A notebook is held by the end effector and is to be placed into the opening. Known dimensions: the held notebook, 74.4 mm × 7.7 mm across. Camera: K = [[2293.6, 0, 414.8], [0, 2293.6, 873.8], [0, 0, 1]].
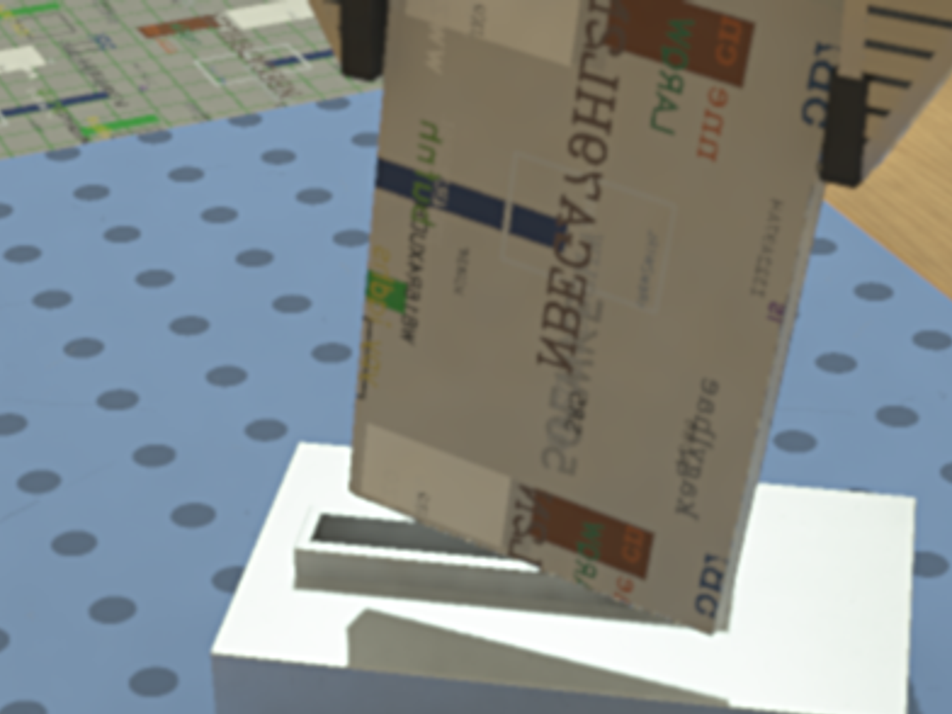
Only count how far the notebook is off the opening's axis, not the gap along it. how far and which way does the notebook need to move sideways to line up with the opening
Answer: 3.5 mm left
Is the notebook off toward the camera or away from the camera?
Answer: toward the camera
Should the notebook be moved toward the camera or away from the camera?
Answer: away from the camera
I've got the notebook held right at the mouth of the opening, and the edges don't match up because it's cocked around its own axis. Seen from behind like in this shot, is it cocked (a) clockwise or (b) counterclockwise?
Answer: a
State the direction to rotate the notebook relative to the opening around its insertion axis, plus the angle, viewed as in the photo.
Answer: counterclockwise, 19°
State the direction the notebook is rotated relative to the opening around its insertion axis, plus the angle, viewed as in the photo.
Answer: clockwise, 19°
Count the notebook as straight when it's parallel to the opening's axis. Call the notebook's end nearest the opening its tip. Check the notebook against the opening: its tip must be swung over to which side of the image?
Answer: Right
